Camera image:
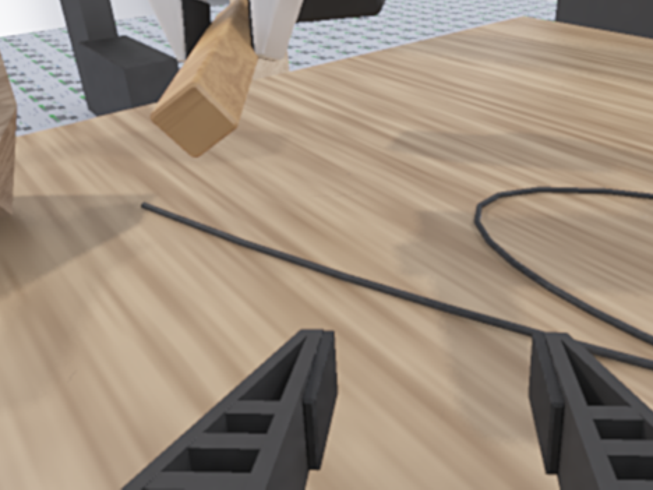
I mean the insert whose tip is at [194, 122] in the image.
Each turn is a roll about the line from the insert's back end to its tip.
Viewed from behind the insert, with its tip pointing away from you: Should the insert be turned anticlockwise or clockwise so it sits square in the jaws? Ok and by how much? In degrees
Anticlockwise, 28°
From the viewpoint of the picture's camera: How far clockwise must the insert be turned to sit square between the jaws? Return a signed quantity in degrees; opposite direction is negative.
28
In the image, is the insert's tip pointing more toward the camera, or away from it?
Toward
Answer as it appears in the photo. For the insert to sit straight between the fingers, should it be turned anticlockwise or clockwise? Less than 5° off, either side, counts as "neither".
Clockwise
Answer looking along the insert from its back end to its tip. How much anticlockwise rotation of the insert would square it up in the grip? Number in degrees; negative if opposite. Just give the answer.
28
